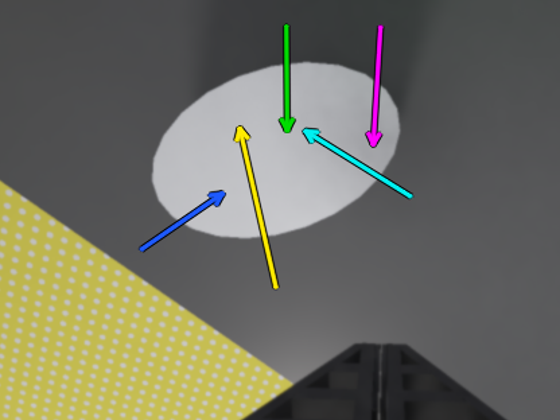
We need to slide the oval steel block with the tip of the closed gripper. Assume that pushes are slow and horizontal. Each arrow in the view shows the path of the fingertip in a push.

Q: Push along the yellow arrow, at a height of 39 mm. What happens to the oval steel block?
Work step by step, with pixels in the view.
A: The push goes from (275, 287) to (239, 128).
In the view, it goes mostly up.
The center of mass is at (284, 150). Projected to the push's height, it's at (276, 155).
The push's line passes left of the center of mass.
Pushing up, left of the center of mass, turns it clockwise.
Answer: It slides, and turns clockwise by about 30° (seen from above).
